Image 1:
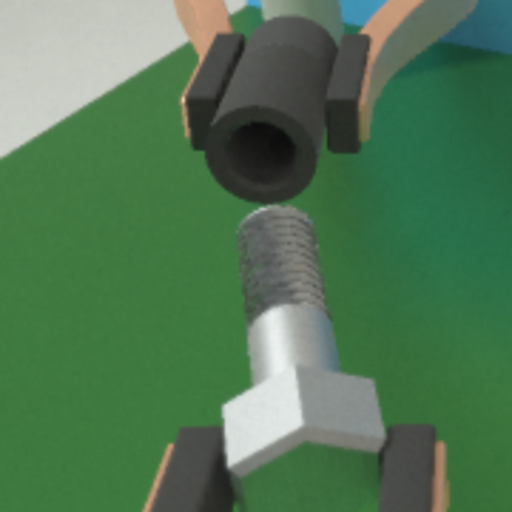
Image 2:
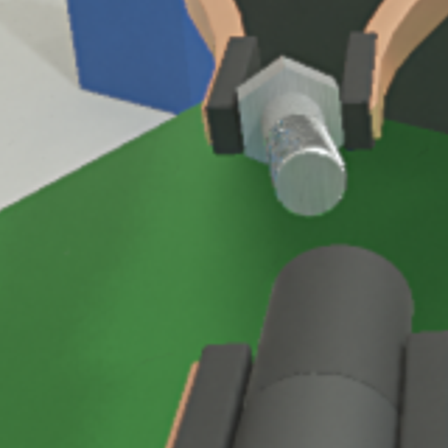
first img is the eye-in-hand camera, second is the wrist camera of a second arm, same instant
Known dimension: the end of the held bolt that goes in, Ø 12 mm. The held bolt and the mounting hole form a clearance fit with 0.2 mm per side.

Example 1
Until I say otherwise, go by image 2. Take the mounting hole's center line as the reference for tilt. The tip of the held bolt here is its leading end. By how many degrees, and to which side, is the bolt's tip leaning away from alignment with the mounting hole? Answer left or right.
10.3 degrees, right
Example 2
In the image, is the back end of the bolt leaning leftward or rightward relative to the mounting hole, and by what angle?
Leftward, 10.3°
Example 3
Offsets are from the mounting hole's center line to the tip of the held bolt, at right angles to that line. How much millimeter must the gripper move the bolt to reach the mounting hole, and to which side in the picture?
7.8 mm to the right
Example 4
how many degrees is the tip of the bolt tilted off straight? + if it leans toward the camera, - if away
+13.2°
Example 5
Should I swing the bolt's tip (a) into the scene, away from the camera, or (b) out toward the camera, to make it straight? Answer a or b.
a
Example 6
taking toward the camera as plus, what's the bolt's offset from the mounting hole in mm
+0.9 mm
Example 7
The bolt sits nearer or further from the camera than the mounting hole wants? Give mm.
Nearer, 0.9 mm.
